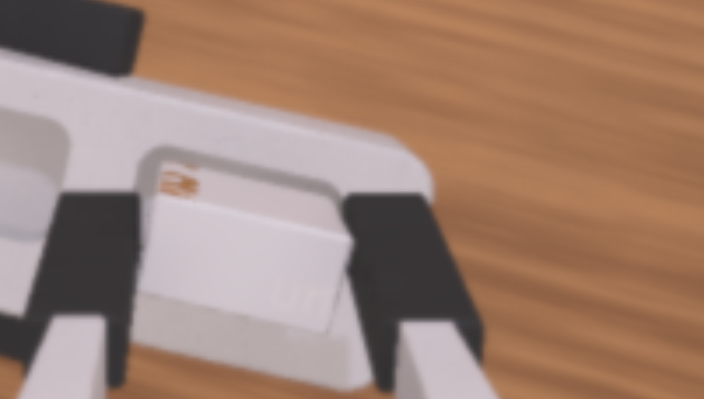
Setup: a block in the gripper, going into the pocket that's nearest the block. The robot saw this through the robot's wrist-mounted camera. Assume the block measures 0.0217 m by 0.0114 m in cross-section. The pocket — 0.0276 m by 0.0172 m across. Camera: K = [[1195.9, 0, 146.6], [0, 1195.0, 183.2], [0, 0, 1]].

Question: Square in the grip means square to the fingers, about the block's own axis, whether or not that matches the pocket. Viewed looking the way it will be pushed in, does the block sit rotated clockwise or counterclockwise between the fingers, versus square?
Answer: clockwise
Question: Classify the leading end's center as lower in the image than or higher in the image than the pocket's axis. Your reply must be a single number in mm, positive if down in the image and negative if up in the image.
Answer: -2.2
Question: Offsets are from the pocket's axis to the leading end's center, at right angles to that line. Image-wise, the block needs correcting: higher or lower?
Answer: Lower
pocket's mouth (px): (232, 226)
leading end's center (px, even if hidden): (236, 221)
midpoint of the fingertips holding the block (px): (240, 221)
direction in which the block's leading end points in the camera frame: [0.05, -0.18, 0.98]
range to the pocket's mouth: 15.8 cm
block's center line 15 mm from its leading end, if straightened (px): (240, 249)
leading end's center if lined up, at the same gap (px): (233, 238)
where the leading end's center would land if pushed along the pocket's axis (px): (235, 209)
